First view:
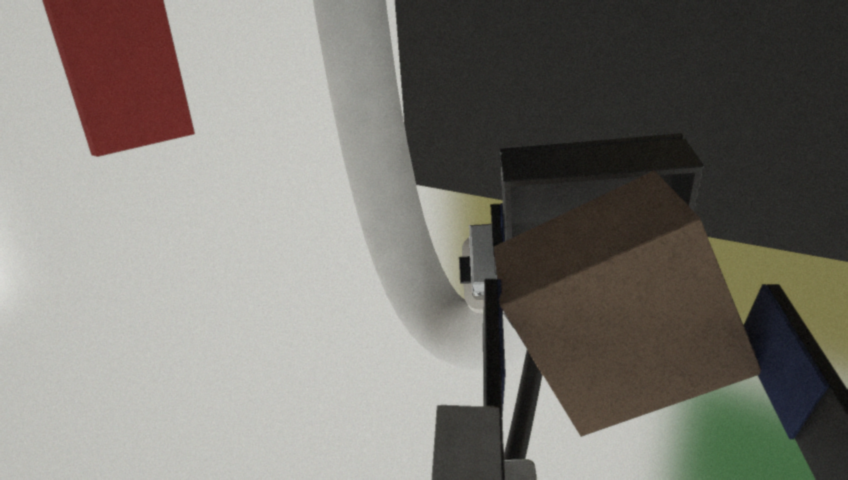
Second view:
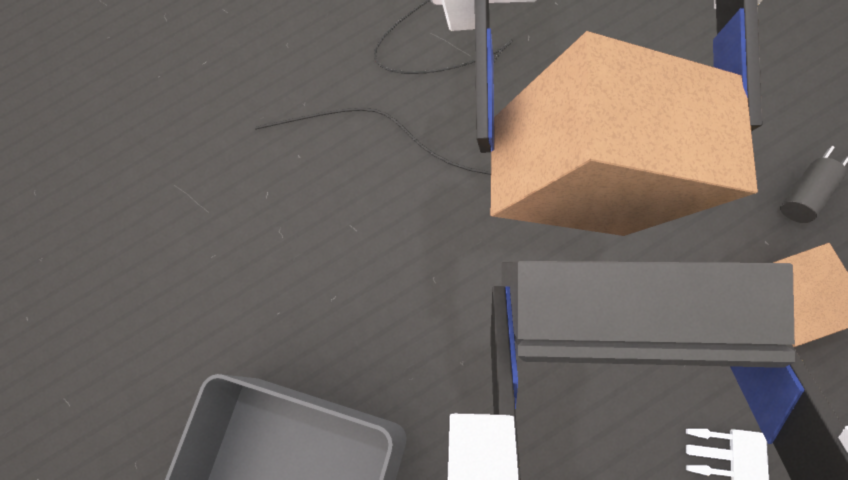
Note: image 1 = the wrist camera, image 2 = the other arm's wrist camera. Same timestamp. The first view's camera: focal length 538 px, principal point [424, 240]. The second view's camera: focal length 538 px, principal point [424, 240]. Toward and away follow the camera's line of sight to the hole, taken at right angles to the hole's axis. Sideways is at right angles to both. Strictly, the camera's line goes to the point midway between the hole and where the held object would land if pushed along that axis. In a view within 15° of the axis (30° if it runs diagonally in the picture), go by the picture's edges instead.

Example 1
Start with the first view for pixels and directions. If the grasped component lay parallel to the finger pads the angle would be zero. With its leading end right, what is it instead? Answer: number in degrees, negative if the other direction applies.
-1
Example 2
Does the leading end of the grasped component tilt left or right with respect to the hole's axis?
Left
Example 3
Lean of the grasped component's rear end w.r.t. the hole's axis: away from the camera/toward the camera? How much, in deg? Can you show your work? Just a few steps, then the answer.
If it were straight, the grasped component would be seen about 43° from end-on
It's seen about 33° from end-on
Its rear end leans 43 - 33 = 10° toward the camera, so its leading end points away from the camera
So: 10° toward
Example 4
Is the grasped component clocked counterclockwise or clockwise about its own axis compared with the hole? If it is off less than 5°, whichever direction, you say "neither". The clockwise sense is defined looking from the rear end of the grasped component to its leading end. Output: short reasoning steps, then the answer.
Across its leading end, its midline runs from [529, 307] to [684, 240]
Matched to the hole, that would run from [521, 280] to [688, 269]
So it's rolled about 24° counterclockwise
So: Counterclockwise
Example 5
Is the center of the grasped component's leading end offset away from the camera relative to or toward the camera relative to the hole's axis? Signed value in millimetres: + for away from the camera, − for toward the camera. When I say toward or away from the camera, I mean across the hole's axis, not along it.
-3.0
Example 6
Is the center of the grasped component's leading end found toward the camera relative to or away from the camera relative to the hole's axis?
Toward
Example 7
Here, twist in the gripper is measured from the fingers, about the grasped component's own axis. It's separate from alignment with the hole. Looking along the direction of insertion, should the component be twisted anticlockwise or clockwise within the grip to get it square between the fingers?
clockwise
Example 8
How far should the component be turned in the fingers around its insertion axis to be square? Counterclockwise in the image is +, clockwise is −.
-29°
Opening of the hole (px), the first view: [595, 249]
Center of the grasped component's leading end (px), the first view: [603, 275]
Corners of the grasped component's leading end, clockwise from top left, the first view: [493, 246], [653, 170], [711, 303], [561, 362]
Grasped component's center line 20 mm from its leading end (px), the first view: [618, 308]
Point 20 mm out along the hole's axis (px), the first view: [606, 286]
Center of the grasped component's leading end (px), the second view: [610, 205]
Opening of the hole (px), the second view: [616, 262]
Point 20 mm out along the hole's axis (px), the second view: [615, 196]
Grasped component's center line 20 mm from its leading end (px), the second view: [608, 145]
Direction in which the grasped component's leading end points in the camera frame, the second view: [-0.04, 0.97, -0.24]
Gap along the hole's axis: 17.4 mm
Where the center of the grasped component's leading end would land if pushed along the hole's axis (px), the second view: [611, 262]
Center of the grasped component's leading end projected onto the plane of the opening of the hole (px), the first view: [593, 243]
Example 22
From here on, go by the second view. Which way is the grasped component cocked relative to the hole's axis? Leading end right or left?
Right
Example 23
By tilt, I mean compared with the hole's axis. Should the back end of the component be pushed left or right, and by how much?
Right, 2°
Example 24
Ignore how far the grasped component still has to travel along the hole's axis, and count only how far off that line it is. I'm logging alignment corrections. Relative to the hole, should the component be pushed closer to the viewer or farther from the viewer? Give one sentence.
It should be pushed closer to the viewer.
